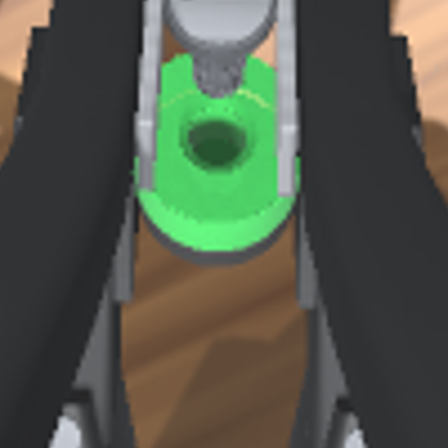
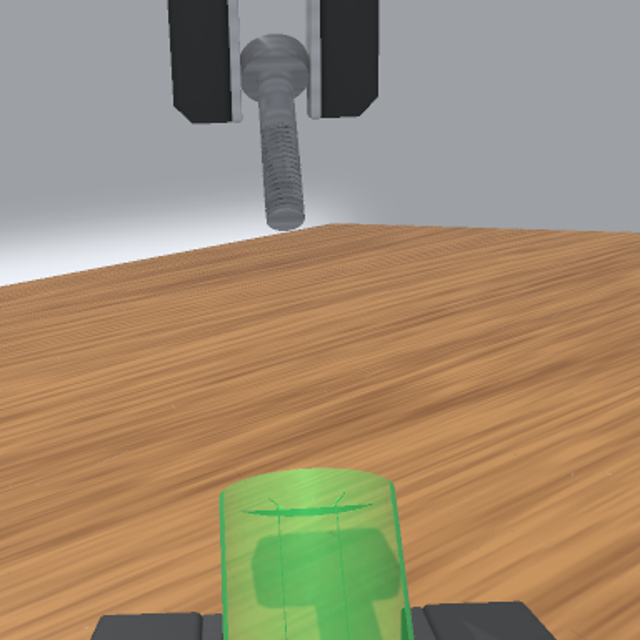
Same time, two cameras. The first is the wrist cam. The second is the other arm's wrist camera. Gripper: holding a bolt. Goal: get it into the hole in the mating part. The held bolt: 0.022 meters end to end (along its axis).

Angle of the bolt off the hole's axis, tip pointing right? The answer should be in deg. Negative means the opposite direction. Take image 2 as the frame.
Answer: 0
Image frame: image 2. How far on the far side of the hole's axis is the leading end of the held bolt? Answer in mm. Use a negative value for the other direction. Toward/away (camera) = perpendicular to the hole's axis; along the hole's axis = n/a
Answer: -1.4
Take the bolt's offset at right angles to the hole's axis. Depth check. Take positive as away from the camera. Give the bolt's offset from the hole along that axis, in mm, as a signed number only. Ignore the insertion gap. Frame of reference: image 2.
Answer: -1.4
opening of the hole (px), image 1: (217, 134)
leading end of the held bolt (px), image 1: (218, 73)
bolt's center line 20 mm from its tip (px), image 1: (220, 2)
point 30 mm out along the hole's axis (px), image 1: (219, 46)
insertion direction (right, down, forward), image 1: [0.06, 0.35, 0.93]
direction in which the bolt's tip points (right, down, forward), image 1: [0.06, 0.35, 0.93]
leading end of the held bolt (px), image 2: (285, 221)
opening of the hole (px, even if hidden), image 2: (306, 494)
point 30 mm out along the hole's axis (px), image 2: (284, 208)
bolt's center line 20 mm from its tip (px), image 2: (273, 70)
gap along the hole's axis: 27.5 mm
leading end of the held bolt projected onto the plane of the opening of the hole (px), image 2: (306, 490)
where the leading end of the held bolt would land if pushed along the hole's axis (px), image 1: (216, 150)
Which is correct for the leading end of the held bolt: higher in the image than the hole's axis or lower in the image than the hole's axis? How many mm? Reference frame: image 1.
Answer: lower, 1.4 mm
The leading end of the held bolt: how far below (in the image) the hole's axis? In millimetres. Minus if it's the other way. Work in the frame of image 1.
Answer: +1.4
